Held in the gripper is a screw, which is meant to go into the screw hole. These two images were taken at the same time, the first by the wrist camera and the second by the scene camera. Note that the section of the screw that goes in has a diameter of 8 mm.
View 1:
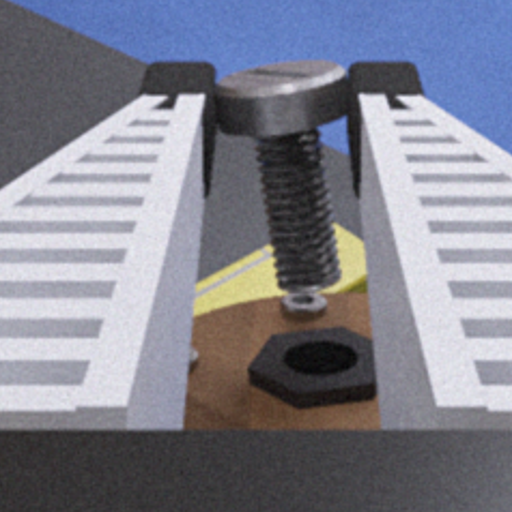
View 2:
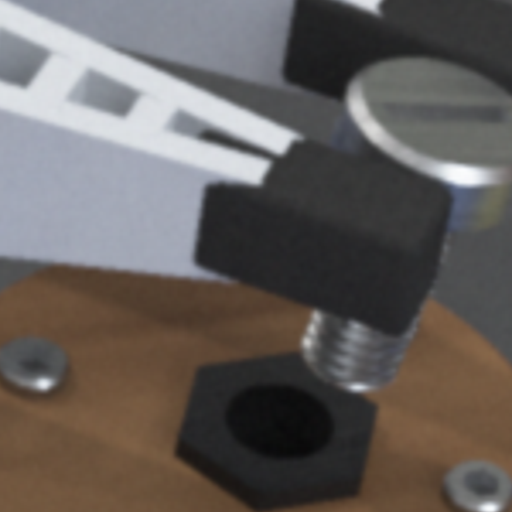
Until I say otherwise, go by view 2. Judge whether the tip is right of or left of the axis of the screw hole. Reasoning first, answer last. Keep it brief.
Tip at (348, 361), screw hole at (279, 421)
Gap along the axis ≈ 7.7 mm
Pushed straight in, it lands at (331, 430)
Its miss has a component of 52.8 px right
Scale that way ≈ 12.7 px/mm
Offset = 52.8 / 12.7 = 4.2 mm
Final answer: right
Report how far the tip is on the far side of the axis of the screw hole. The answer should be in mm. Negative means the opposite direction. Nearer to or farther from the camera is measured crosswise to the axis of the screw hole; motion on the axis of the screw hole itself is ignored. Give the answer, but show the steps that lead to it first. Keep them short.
View 2: tip at (348, 361), screw hole at (279, 421)
View 1: tip at (309, 282), screw hole at (320, 357)
Let g be the gap along the axis, d the offset away from view 2's camera, and s the offset to the right in view 2
s ≈ 4.2 mm
In view 2 it looks 5.7 mm out along the axis: 0.73 g + 0.69 d - 0.01 s = 5.7
In view 1 it looks -1.1 mm across the axis (right is positive): -0.98 d - 0.22 s = -1.1
Solving: g = 7.7 mm, d = 0.2 mm
Final answer: 0.2
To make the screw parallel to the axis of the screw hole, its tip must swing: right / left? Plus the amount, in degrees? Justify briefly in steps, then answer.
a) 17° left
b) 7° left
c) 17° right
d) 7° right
Tip at (348, 361)
20 mm back along its center line: (427, 164)
If it were straight, that would be at (394, 170)
The difference has a component of 31.3 px right
At about 13.33 px/mm, that's 31.3 / 13.33 = 2.3 mm
Its back end leans asin(2.3 / 20) = 7° that way, so its tip points left
Final answer: d
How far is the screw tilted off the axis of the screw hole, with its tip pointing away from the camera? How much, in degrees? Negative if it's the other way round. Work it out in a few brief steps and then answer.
If it were straight, the screw would be seen about 48° from end-on
It's seen about 54° from end-on
Its back end leans 54 - 48 = 6° farther from the camera, so its tip points closer to the camera
Final answer: -6
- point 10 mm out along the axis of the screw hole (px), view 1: (318, 278)
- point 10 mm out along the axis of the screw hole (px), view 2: (300, 330)
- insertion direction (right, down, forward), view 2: [-0.28, 0.74, 0.61]
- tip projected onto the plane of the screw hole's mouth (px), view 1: (311, 342)
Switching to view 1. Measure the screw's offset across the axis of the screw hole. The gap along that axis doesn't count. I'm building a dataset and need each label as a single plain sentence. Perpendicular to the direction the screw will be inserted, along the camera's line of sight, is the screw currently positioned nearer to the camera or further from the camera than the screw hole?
It is positioned further from the camera.
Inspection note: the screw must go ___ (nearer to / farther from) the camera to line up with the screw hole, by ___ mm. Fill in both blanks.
Nearer to, 4.0 mm
